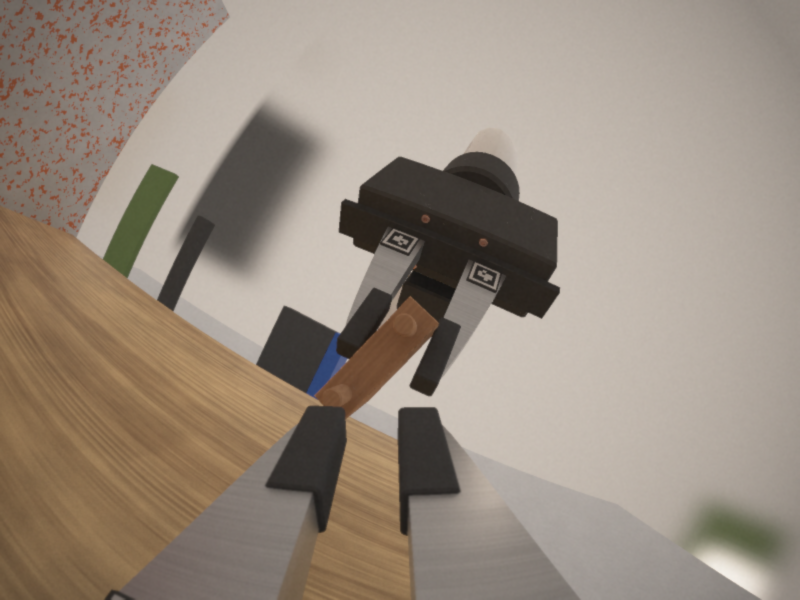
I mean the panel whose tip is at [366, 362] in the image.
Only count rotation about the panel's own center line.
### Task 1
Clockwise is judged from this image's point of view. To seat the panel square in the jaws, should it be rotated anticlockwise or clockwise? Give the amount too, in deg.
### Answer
19.7 degrees anticlockwise

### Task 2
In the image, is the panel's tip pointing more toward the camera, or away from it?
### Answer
Toward

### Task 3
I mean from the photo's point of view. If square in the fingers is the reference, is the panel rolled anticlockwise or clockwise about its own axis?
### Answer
Clockwise

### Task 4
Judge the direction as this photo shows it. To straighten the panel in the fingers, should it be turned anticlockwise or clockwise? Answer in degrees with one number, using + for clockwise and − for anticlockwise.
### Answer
-19.7
